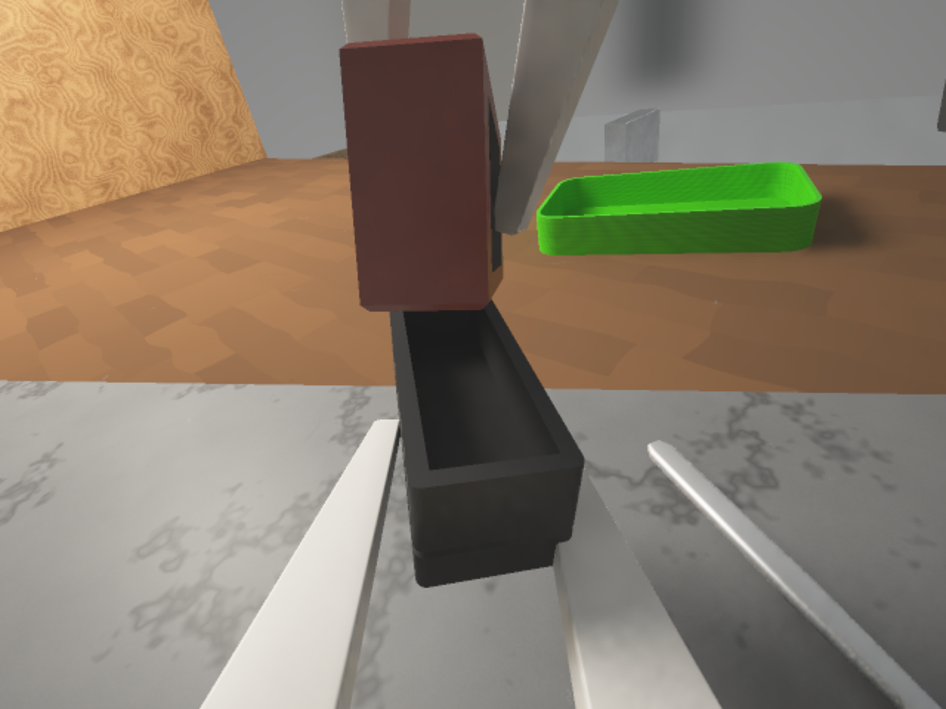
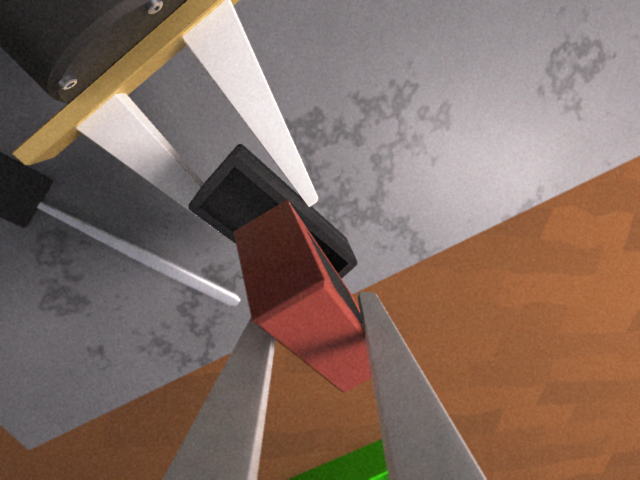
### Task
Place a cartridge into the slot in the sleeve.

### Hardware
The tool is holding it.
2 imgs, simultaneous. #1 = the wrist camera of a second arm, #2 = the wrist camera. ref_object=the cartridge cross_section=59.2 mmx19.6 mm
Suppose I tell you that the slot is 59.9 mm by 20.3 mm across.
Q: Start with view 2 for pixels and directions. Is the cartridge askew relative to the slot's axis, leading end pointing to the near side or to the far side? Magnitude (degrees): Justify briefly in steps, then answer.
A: Leading end at (301, 265)
30 mm back along its center line: (328, 331)
If it were straight, that would be at (309, 318)
The difference has a component of 17.9 px to the far side
At about 2.58 px/mm, that's 17.9 / 2.58 = 6.9 mm
Its rear end leans asin(6.9 / 30) = 13° that way, so its leading end points to the near side
Final answer: Near side, 13°
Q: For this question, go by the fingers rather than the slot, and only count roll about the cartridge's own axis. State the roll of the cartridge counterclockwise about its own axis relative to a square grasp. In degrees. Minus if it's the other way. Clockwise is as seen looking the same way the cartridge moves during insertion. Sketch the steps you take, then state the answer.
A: Across its leading end, its midline runs from (281, 277) to (321, 254)
Square in the fingers, that would run from (278, 271) to (323, 260)
So it's rolled about 24° counterclockwise
Final answer: 24
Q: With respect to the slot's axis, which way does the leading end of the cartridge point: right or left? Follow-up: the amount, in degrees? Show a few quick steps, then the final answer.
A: Leading end at (301, 265)
30 mm back along its center line: (328, 331)
If it were straight, that would be at (309, 318)
The difference has a component of 19.1 px right
At about 3.32 px/mm, that's 19.1 / 3.32 = 5.8 mm
Its rear end leans asin(5.8 / 30) = 11° that way, so its leading end points left
Final answer: Left, 11°
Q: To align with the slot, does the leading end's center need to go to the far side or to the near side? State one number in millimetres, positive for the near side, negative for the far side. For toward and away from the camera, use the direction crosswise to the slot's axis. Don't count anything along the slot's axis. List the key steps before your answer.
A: View 2: leading end at (301, 265), slot at (279, 237)
View 1: leading end at (451, 293), slot at (461, 361)
Let g be the gap along the axis, d the offset away from view 2's camera, and s the offset to the right in view 2
s ≈ 7.4 mm
In view 2 it looks 11.0 mm out along the axis: 0.43 g + 0.9 d - 0.06 s = 11.0
In view 1 it looks 14.4 mm out along the axis: 0.86 g + 0.43 d + 0.28 s = 14.4
Solving: g = 10.5 mm, d = 7.7 mm
Final answer: 7.7
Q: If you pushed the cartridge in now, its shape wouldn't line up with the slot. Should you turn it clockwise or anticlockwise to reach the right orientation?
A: Turn it anticlockwise.
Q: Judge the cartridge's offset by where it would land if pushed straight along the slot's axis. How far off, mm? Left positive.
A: -7.4 mm
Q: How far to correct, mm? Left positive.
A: 7.4 mm
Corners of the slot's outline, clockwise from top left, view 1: (401, 305), (480, 300), (560, 453), (429, 470)
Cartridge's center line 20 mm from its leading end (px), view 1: (447, 194)
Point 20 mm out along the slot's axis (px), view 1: (461, 267)
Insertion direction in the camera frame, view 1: [-0.01, 0.87, 0.50]
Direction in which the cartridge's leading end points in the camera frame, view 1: [0.03, 0.98, 0.22]
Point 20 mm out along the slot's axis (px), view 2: (280, 262)
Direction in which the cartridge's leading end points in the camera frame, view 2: [-0.32, -0.61, 0.73]
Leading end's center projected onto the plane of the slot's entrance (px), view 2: (299, 252)
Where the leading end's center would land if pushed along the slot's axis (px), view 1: (452, 337)
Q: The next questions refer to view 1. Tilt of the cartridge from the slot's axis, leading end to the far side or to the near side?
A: Near side
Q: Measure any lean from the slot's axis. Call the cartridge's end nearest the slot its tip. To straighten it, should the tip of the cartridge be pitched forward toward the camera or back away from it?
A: The tip should be pitched back away from the camera.
